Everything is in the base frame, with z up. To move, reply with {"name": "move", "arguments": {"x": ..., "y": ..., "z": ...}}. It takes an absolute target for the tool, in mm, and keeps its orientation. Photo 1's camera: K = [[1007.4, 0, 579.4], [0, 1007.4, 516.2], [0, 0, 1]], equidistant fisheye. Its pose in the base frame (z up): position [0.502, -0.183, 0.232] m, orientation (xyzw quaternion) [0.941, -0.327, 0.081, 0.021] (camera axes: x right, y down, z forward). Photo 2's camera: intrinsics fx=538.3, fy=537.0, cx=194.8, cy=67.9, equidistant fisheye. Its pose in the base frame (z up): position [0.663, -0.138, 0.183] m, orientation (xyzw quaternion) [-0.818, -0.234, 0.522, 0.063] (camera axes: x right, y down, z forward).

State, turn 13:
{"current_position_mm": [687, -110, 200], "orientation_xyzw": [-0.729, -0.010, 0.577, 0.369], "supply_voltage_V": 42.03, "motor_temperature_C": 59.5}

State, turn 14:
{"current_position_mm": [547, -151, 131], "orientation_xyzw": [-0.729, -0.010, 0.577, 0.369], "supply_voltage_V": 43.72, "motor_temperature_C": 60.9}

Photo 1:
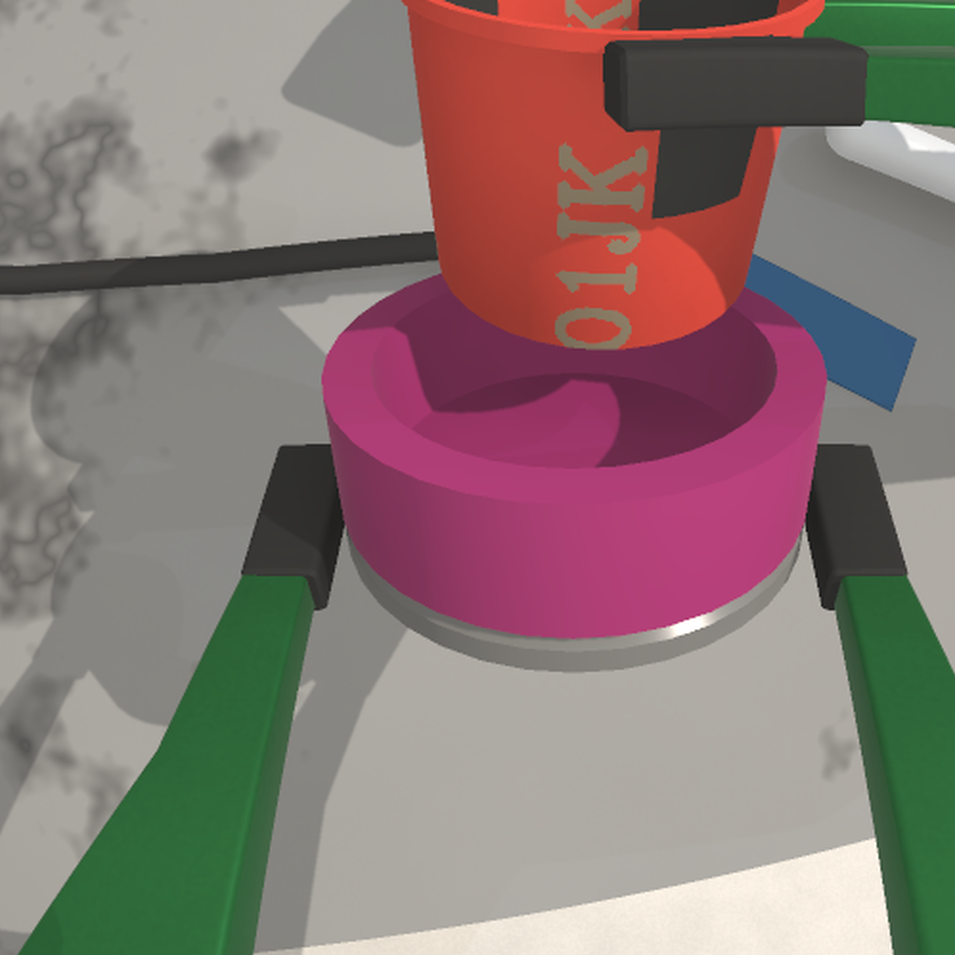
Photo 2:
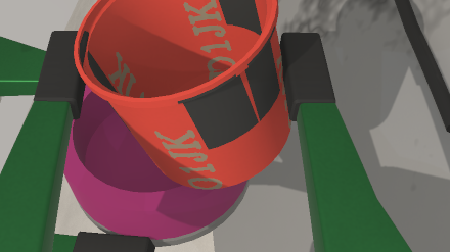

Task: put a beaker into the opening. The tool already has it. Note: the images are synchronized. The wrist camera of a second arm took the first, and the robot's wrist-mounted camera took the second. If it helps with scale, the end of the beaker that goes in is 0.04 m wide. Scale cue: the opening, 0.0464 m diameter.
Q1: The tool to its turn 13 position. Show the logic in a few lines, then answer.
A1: Now at [547, -151, 131]
Move by [140, 41, 69]
x: 547 + 140 = 687
y: -151 + 41 = -110
z: 131 + 69 = 200
Final answer: {"name": "move", "arguments": {"x": 687, "y": -110, "z": 200}}
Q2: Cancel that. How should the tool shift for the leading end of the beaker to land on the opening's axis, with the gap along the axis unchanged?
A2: {"name": "move", "arguments": {"x": 535, "y": -158, "z": 146}}
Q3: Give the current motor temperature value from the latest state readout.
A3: 60.9 C
